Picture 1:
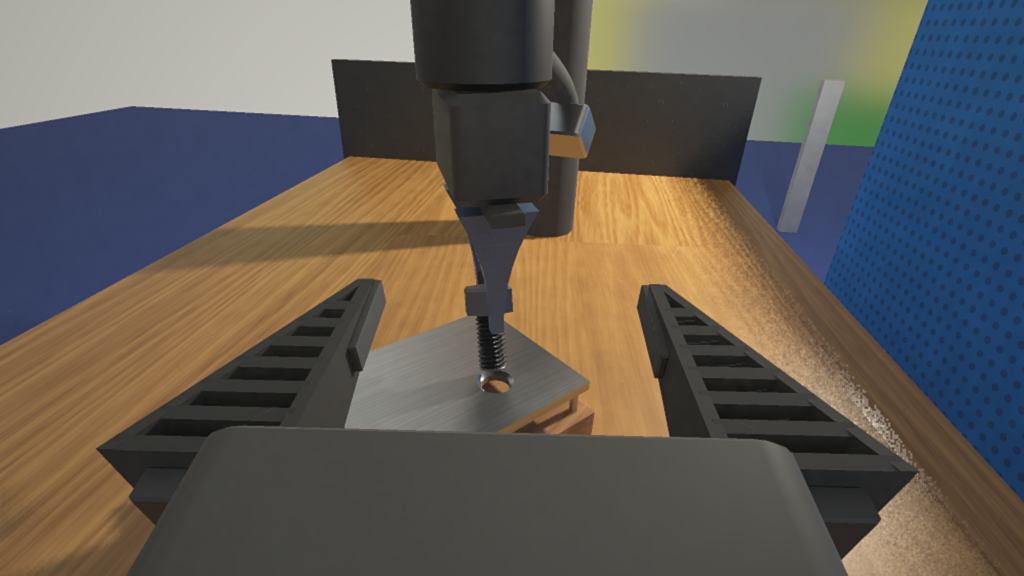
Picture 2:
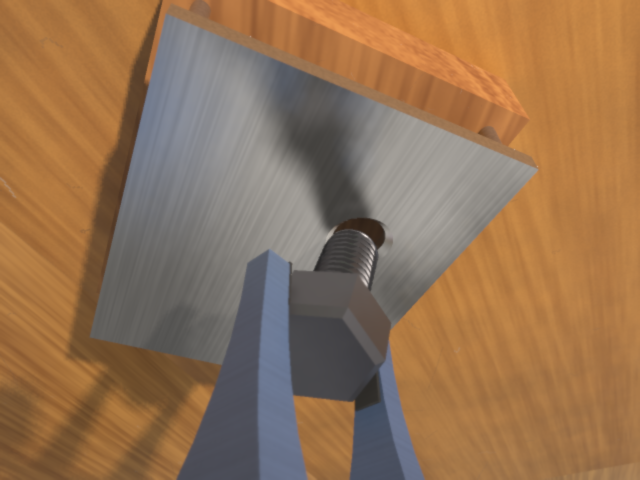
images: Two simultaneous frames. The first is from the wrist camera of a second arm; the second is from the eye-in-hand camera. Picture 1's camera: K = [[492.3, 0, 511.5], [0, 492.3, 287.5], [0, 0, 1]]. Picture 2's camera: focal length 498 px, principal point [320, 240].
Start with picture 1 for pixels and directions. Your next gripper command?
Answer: Tilt the grasped bolt's back end 5° to the right and 21° nearer to the camera, pivoting on its tip. Shift the grasped bolt 1 mm to the right and 4 mm nearer to the camera. Then guide it straight in.
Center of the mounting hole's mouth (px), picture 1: [495, 381]
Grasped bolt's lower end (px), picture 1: [493, 367]
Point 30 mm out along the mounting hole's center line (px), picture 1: [496, 336]
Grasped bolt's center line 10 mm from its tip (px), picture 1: [491, 350]
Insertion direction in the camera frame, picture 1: [-0.03, 0.88, 0.47]
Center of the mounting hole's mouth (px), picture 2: [359, 242]
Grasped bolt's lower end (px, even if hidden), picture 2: [351, 252]
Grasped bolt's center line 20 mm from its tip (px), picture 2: [338, 290]
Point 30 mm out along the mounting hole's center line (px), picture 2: [369, 324]
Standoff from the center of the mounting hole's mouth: 7 mm
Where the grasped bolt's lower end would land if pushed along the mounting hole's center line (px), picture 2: [349, 236]
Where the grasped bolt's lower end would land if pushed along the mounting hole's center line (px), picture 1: [493, 377]
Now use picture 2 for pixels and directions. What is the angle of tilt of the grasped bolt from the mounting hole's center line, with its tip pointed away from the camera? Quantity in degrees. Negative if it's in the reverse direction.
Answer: 18
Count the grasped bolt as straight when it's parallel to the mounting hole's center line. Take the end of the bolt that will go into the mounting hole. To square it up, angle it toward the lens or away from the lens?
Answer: Toward the lens
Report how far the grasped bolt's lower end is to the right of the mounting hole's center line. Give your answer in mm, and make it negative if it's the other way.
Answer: -3
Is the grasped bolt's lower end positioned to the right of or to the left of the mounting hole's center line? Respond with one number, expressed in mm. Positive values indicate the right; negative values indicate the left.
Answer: -3
